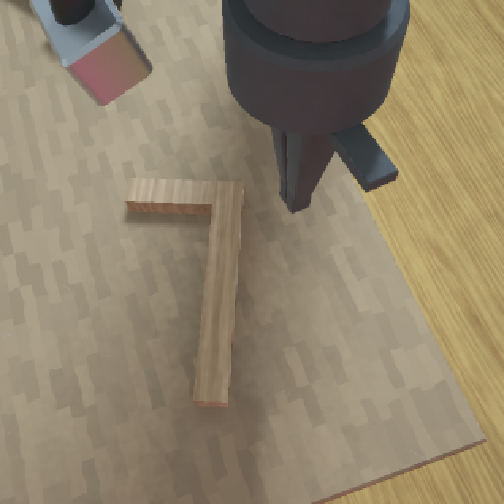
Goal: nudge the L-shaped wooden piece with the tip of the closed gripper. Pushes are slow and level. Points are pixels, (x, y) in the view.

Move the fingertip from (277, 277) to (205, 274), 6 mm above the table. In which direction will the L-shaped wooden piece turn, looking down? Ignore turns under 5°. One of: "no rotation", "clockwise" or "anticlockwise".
clockwise
